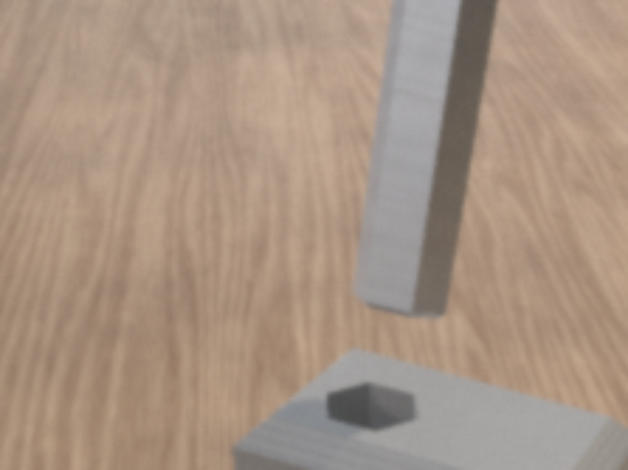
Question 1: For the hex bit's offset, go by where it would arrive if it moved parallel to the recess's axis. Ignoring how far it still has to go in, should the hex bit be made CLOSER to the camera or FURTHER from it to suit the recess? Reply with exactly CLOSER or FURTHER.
CLOSER
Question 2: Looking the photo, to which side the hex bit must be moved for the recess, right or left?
Left
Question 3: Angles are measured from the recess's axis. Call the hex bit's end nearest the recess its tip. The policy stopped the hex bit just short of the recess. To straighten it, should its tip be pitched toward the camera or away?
Its tip should be pitched away from the camera.
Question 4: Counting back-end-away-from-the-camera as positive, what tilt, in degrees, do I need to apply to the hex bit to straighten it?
-16 degrees
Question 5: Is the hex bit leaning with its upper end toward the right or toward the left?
Its upper end is leaning toward the right.
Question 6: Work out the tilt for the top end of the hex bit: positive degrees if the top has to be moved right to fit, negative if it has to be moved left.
-9°
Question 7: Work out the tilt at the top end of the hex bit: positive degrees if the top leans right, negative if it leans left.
+9°
